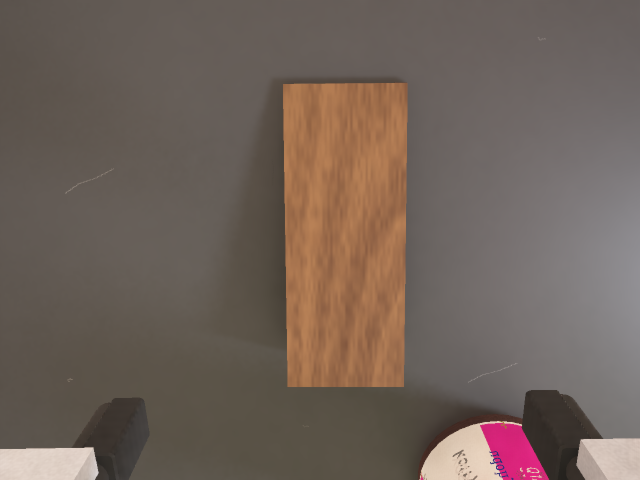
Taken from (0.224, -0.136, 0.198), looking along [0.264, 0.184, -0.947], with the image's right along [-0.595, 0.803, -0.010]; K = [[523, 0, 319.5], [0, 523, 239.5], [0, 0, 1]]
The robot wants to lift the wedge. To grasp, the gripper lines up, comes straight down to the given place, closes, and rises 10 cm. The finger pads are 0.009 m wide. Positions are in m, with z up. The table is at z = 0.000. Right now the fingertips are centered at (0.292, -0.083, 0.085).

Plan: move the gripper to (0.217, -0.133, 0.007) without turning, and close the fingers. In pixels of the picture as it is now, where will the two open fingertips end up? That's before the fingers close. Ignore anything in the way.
(206, 56) and (488, 47)

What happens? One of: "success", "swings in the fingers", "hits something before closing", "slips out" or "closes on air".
closes on air

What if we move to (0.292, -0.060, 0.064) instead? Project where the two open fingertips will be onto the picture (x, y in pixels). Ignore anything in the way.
(236, 412) and (556, 407)

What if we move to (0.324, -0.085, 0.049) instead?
(129, 411) and (415, 405)
